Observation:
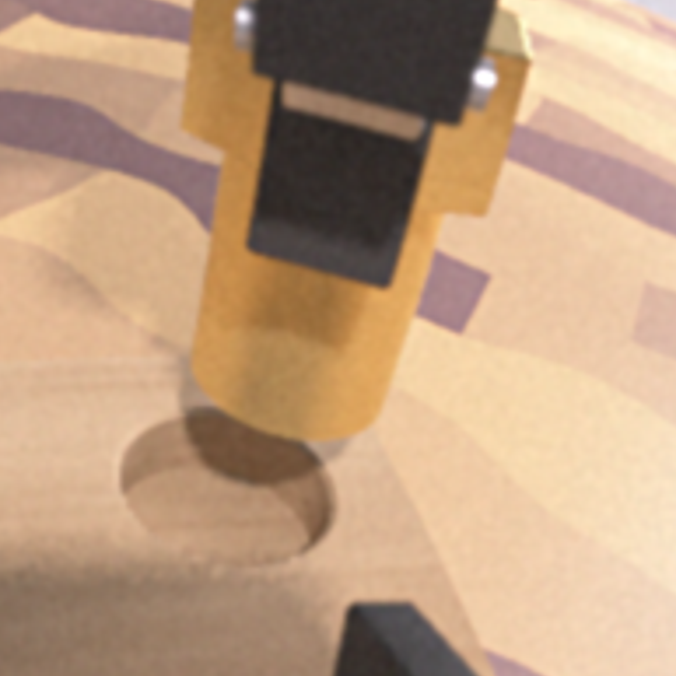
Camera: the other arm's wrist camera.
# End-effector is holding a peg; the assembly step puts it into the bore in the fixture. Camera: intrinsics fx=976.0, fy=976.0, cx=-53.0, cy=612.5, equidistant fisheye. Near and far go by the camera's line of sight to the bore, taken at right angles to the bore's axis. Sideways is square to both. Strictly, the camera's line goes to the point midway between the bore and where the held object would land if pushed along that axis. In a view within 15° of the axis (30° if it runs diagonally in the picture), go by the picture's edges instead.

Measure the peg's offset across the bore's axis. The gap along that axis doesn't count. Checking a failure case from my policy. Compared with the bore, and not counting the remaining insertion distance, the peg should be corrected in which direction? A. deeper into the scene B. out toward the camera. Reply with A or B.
B
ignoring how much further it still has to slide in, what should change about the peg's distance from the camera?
make it closer
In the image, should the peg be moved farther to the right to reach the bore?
No
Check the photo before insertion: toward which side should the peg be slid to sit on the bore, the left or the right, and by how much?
The left, 5.1 mm
